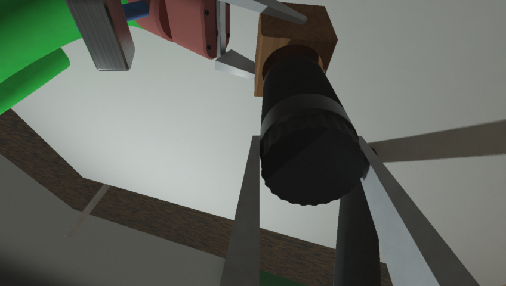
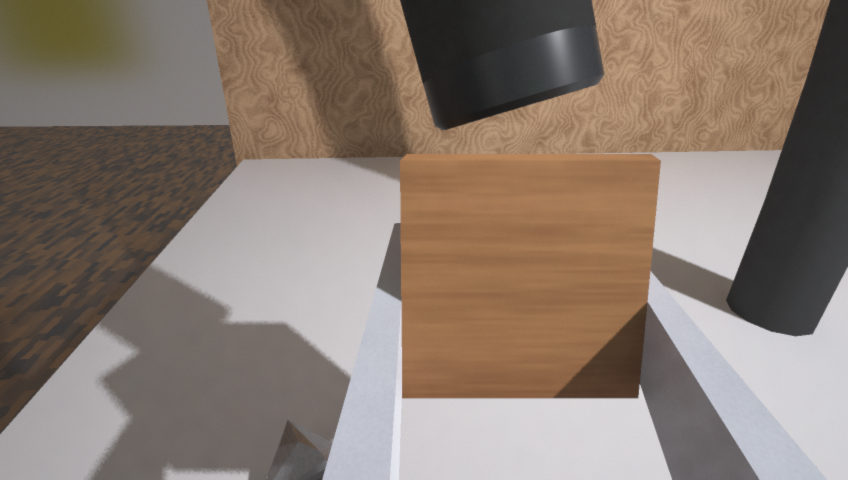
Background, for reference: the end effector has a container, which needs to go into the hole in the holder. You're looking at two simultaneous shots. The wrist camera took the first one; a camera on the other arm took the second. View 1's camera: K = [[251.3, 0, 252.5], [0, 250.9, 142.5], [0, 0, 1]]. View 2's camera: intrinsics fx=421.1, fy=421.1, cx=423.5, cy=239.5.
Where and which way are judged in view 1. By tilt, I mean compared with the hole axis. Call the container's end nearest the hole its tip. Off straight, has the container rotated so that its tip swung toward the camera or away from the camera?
Away from the camera

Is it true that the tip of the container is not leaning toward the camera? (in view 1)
Yes

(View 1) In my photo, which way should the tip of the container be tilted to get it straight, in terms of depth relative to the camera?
Toward the camera

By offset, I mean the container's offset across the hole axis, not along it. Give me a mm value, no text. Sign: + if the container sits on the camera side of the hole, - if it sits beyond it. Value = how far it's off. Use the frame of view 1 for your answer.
-2.4
